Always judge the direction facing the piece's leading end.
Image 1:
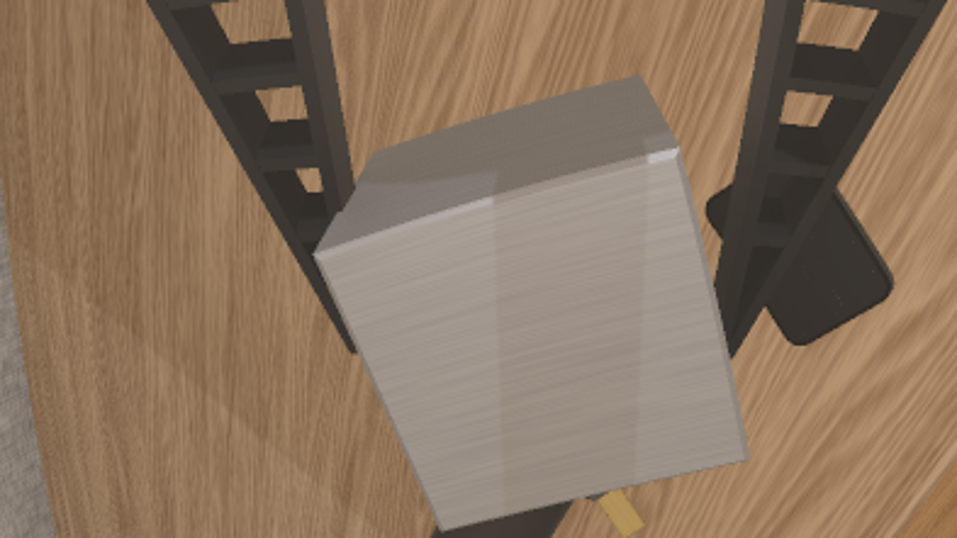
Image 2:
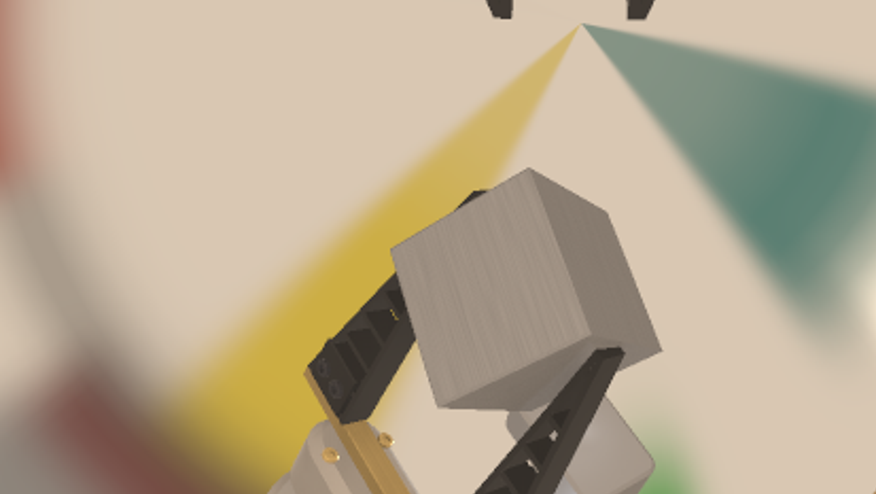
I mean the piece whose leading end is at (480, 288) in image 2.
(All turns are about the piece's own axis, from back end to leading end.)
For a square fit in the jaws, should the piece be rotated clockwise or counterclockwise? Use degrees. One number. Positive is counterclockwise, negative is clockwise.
17
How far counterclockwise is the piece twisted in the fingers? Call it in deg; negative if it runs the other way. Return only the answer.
-17
